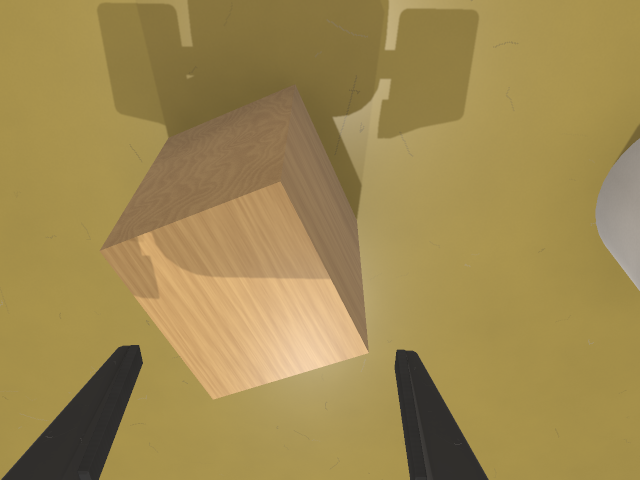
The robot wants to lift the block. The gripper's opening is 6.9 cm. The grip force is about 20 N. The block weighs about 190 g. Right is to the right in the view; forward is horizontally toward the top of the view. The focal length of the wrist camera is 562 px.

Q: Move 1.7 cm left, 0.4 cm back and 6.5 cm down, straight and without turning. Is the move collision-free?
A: No.

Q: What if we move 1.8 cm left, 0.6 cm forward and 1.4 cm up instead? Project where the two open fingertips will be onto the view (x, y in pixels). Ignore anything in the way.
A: [47, 374] and [329, 379]

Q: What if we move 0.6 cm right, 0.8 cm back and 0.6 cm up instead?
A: [163, 390] and [419, 395]

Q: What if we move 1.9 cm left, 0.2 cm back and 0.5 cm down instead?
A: [79, 346] and [324, 351]

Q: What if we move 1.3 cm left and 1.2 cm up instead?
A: [79, 386] and [350, 391]

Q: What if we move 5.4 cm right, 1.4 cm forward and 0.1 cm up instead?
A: [340, 318] and [610, 322]

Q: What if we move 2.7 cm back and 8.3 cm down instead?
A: [206, 261] and [370, 264]

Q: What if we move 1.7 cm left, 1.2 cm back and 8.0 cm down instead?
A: [160, 232] and [330, 235]
